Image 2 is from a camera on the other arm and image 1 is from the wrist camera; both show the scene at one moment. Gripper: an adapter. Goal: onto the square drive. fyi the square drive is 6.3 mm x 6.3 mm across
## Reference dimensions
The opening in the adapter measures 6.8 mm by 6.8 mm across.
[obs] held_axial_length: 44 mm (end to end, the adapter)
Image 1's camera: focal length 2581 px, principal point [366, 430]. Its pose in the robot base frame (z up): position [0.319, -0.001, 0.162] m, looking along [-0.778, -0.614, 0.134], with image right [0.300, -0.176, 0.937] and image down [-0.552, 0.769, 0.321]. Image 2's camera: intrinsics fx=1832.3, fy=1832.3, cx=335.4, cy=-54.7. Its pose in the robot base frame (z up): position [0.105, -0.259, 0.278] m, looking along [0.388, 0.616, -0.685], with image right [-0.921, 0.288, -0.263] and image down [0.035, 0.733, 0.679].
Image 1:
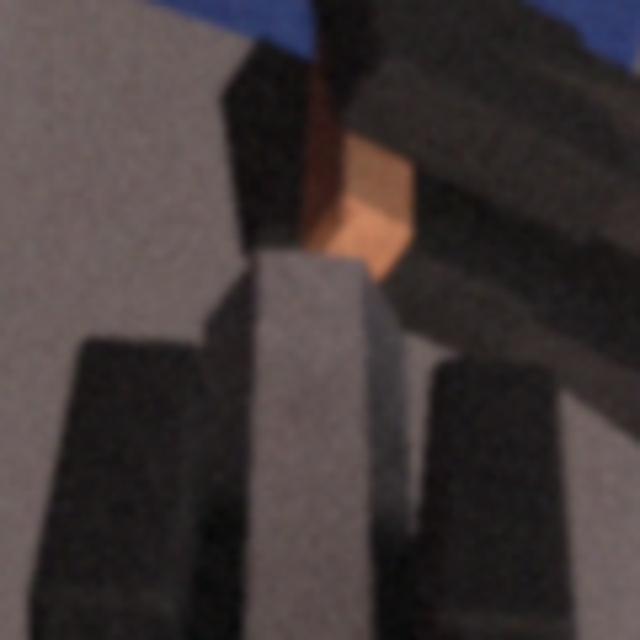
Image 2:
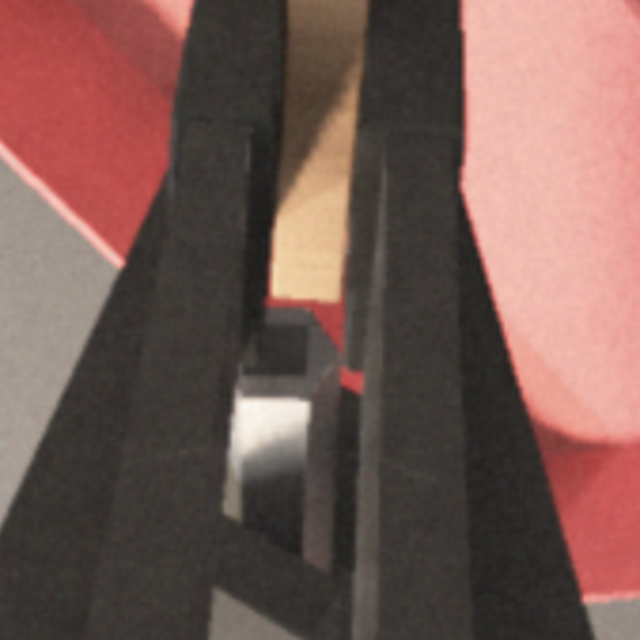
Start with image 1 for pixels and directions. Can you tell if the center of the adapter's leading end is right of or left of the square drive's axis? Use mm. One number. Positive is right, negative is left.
-3.5

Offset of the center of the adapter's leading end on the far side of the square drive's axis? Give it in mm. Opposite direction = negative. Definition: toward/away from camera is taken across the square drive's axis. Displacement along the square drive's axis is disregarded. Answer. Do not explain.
-5.2

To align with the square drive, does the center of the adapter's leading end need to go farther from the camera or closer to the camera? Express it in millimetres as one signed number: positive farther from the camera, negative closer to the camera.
5.2

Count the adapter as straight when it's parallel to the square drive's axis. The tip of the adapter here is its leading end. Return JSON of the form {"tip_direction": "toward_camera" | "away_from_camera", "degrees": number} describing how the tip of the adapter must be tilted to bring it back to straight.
{"tip_direction": "away_from_camera", "degrees": 2}

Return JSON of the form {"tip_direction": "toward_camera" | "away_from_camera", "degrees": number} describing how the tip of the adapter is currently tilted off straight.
{"tip_direction": "toward_camera", "degrees": 2}

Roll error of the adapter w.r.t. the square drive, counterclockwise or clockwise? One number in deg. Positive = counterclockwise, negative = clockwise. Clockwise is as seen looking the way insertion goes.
-3

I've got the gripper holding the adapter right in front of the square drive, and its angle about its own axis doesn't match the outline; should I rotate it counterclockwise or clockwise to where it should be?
Rotate it 3° counterclockwise.
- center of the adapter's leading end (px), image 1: [304, 323]
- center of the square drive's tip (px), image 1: [356, 251]
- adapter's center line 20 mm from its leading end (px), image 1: [302, 503]
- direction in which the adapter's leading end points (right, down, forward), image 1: [-0.01, -0.59, 0.81]
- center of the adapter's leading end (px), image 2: [275, 350]
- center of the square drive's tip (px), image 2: [307, 279]
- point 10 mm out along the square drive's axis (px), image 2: [303, 343]
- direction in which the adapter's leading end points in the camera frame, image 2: [0.03, -0.77, -0.64]
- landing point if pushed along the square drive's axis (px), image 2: [282, 229]
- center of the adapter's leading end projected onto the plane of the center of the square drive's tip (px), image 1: [311, 188]

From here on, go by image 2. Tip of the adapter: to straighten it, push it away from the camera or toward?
Toward

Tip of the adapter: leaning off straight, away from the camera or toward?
Away
